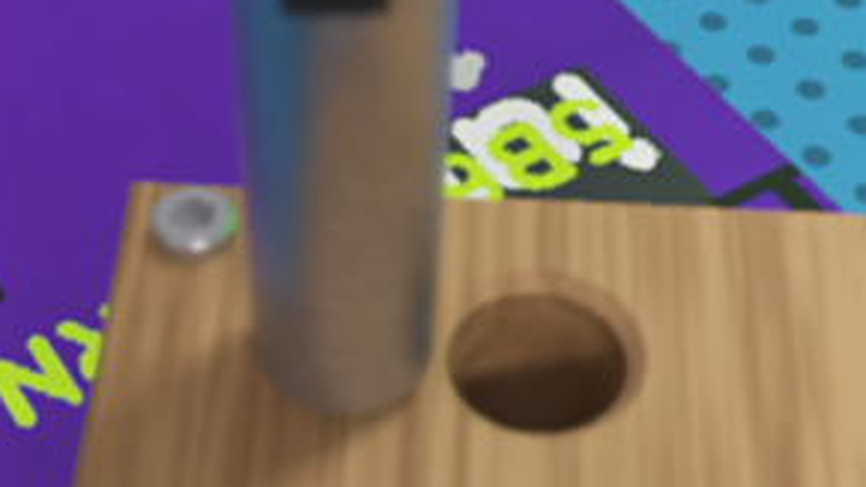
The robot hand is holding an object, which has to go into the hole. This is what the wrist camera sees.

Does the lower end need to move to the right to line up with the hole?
yes
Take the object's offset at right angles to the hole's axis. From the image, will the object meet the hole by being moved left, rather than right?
No
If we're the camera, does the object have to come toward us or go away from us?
away from us
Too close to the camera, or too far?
Too close.
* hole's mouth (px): (538, 350)
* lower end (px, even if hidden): (344, 349)
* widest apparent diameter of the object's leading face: 153 px
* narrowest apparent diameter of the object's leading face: 118 px
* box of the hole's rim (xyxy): [446, 281, 630, 424]
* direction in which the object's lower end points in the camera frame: [0.02, 0.56, 0.83]
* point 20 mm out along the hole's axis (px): (570, 130)
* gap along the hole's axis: 0.7 mm
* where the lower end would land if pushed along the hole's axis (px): (344, 356)
